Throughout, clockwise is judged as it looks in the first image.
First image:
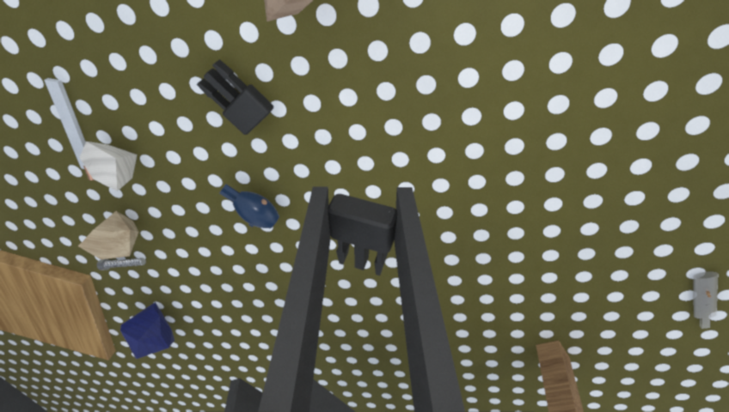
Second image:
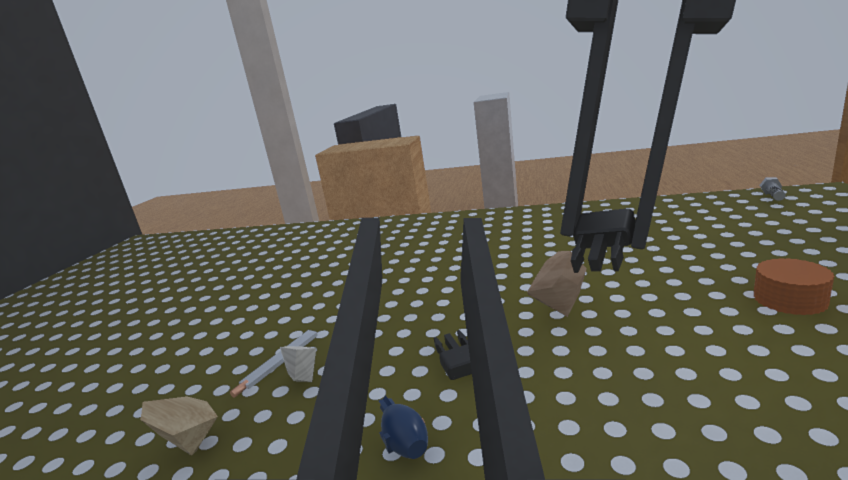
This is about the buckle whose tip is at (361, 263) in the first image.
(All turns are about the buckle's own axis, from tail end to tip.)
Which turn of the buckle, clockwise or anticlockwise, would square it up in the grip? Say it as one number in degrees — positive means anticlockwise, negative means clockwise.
19
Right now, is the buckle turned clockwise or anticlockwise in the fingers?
Clockwise
